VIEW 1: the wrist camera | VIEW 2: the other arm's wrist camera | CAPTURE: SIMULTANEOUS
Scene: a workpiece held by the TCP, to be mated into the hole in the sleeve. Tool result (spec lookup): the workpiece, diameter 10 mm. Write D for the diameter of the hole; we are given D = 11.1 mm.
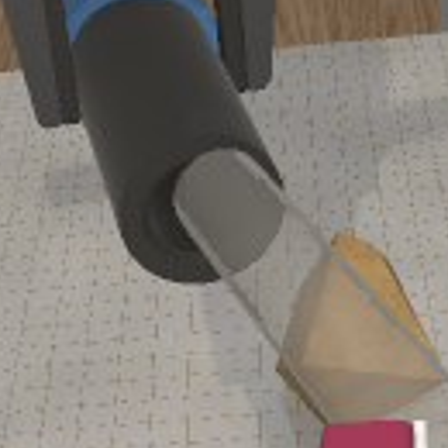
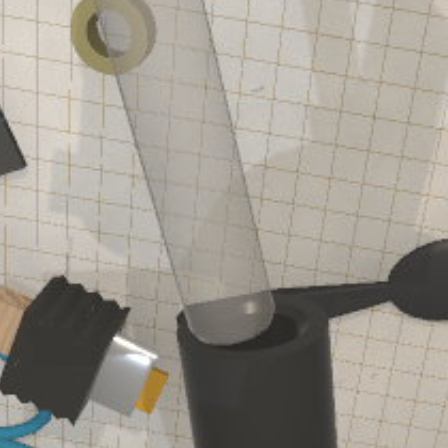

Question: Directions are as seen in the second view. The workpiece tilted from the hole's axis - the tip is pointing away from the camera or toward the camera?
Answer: away

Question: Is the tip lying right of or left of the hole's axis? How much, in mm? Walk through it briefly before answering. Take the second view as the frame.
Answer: Tip at (233, 323), hole at (252, 325)
Gap along the axis ≈ 1.6 mm
Pushed straight in, it lands at (235, 335)
Its miss has a component of 18.8 px left
Scale that way ≈ 8.65 px/mm
Offset = 18.8 / 8.65 = 2.2 mm
Answer: 2.2 mm left

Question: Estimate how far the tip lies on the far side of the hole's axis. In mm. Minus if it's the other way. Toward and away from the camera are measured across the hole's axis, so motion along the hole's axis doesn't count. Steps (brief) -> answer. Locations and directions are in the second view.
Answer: The second view: tip at (233, 323), hole at (252, 325)
The first view: tip at (218, 191), hole at (202, 210)
Let g be the gap along the axis, d the offset away from the second view's camera, and s the offset to the right in the second view
s ≈ -2.2 mm
In the second view it looks 0.4 mm out along the axis: 0.9 g + 0.43 d = 0.4
In the first view it looks -1.2 mm out along the axis: 0.5 g + 0.86 d - 0.02 s = -1.2
Solving: g = 1.6 mm, d = -2.4 mm
Answer: -2.4

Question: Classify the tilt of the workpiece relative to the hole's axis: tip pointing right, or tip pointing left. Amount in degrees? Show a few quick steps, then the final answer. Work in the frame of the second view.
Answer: Tip at (233, 323)
30 mm back along its center line: (164, 58)
If it were straight, that would be at (199, 46)
The difference has a component of 35.8 px left
At about 10.32 px/mm, that's 35.8 / 10.32 = 3.5 mm
Its back end leans asin(3.5 / 30) = 7° that way, so its tip points right
Answer: 7 degrees right

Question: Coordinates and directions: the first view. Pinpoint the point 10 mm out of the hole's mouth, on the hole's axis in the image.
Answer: (222, 257)

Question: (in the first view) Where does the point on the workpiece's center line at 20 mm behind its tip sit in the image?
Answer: (278, 265)

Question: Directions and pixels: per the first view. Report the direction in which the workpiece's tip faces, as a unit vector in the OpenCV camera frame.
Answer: [-0.31, -0.40, 0.86]

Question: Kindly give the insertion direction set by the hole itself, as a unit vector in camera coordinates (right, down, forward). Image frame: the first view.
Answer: [-0.23, -0.51, 0.83]

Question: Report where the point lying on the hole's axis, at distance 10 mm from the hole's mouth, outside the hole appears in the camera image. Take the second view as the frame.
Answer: (243, 244)

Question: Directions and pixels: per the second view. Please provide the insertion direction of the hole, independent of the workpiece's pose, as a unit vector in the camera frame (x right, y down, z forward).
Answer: [0.06, 0.84, 0.54]

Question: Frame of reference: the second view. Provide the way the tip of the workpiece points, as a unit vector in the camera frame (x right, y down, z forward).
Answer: [0.17, 0.78, 0.61]

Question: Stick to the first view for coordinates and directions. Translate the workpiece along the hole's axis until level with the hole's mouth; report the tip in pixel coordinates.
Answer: (214, 184)
